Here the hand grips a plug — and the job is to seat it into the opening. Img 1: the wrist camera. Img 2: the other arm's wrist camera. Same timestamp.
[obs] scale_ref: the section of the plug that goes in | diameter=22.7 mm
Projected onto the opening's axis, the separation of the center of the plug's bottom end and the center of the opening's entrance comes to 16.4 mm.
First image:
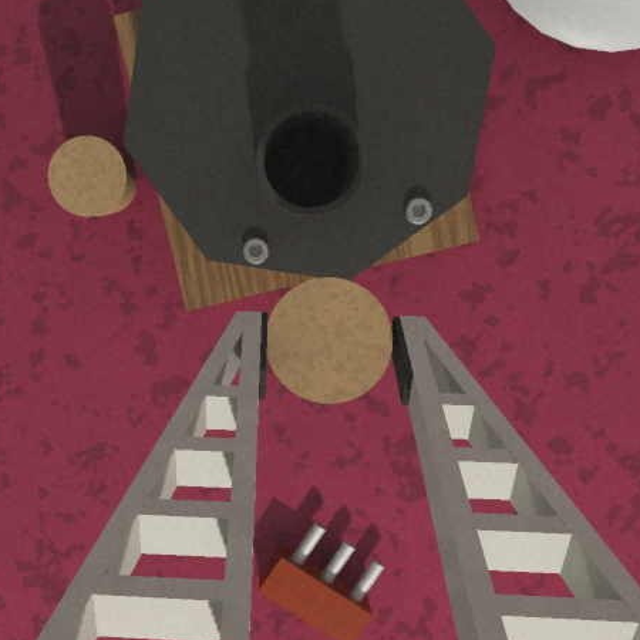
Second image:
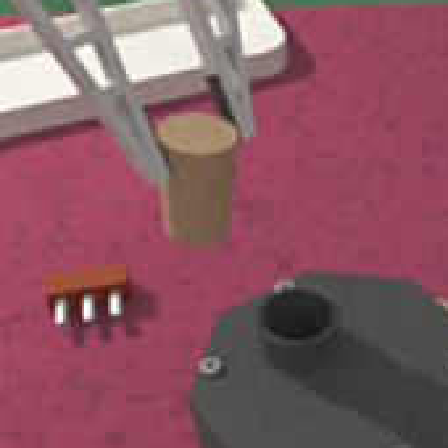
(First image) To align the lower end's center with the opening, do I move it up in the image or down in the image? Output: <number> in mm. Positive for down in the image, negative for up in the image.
-39.4
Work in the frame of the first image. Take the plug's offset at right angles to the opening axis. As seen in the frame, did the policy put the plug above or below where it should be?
Below
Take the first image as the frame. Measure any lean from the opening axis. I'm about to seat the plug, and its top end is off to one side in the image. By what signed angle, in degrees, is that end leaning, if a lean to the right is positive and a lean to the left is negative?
-9°
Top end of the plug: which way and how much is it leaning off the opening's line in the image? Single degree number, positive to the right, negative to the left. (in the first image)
-9°
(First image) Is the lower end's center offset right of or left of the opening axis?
Right
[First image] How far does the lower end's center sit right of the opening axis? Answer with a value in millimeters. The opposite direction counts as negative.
6.4
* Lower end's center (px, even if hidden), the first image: [340, 329]
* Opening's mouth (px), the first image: [311, 159]
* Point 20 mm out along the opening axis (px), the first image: [316, 150]
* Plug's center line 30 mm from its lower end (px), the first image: [329, 339]
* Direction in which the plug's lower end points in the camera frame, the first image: [0.22, -0.09, 0.97]
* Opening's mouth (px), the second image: [297, 314]
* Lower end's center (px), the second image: [197, 228]
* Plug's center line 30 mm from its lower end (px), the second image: [197, 144]
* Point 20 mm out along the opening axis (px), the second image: [293, 266]
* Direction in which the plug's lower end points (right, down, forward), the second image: [-0.09, 0.72, 0.68]
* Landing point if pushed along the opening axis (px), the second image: [204, 266]
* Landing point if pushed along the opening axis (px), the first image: [335, 322]
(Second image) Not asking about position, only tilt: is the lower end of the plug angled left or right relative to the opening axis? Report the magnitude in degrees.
Left, 9°
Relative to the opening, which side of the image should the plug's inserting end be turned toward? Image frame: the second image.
Right
